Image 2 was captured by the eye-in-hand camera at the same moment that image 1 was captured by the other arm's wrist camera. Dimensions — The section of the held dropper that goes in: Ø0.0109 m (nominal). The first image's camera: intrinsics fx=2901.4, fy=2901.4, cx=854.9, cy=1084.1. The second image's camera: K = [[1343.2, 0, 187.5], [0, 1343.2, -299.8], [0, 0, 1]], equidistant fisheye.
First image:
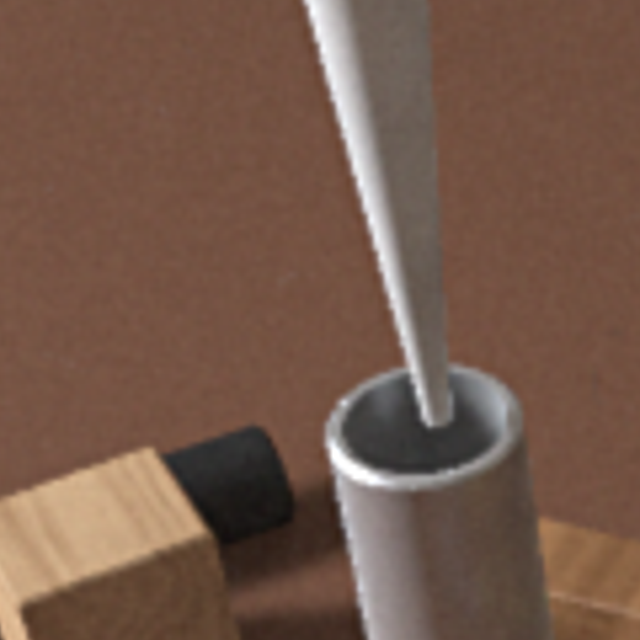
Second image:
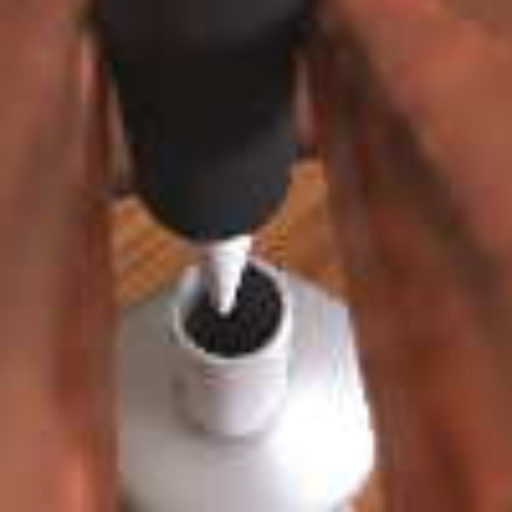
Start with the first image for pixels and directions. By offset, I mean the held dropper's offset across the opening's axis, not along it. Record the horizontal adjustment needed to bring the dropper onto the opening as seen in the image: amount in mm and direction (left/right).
1.1 mm left
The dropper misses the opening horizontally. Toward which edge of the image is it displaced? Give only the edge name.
right
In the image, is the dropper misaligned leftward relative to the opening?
No
